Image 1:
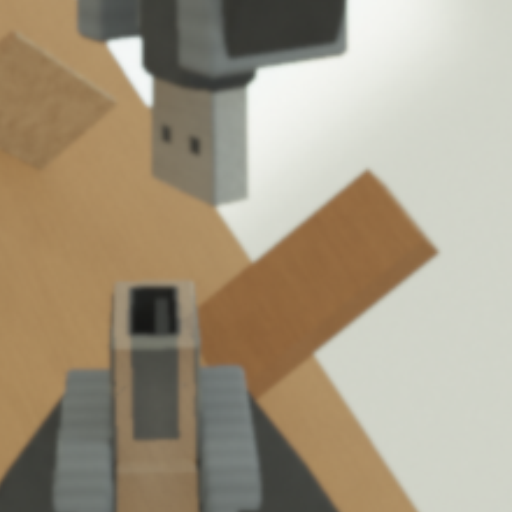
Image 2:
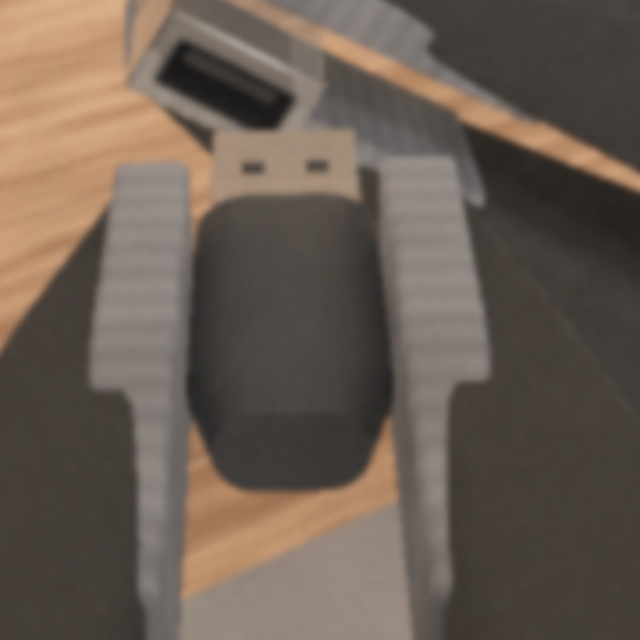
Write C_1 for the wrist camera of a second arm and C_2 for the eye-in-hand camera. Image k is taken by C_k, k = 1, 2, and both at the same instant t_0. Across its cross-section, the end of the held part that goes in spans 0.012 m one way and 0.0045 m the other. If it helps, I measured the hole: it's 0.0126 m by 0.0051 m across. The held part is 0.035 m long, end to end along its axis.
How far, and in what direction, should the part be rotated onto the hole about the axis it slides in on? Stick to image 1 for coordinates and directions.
31 degrees clockwise
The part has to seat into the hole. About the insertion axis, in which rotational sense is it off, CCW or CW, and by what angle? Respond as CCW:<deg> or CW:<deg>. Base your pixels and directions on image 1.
CCW:31
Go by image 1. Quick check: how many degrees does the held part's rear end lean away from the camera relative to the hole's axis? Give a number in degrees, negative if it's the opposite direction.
0
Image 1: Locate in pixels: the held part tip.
x=199, y=188
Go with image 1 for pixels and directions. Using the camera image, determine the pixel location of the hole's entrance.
x=153, y=310
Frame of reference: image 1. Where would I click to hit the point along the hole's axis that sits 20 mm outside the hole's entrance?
x=150, y=134
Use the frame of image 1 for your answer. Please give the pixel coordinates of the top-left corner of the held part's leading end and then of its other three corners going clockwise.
x=150, y=178, x=185, y=171, x=250, y=200, x=214, y=208
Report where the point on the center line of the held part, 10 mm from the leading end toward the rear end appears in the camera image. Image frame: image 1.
x=198, y=95
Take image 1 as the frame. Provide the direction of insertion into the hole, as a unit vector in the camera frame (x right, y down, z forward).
[0.02, 0.98, 0.19]
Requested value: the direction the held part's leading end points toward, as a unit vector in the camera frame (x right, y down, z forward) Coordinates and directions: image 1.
[0.02, 0.98, 0.19]
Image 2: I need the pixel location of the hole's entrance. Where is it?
x=225, y=88
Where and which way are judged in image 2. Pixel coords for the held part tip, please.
x=284, y=152
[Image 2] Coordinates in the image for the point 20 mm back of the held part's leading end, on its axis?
x=288, y=303
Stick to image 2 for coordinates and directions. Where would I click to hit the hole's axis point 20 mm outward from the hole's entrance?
x=220, y=214
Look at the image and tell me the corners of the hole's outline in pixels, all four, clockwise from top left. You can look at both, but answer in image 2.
x=180, y=38, x=296, y=97, x=269, y=138, x=154, y=80
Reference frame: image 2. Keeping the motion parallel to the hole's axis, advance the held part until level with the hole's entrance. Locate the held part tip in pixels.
x=282, y=63
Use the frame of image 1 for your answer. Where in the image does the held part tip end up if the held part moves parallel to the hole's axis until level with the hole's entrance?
x=200, y=322
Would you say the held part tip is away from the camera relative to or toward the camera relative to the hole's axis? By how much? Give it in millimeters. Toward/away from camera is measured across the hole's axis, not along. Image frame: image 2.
3 mm toward
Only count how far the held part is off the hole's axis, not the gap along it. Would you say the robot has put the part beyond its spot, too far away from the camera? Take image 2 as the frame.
No
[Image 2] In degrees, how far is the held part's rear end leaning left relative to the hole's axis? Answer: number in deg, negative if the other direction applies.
0
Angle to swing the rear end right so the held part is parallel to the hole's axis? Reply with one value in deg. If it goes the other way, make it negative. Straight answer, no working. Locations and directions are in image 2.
0
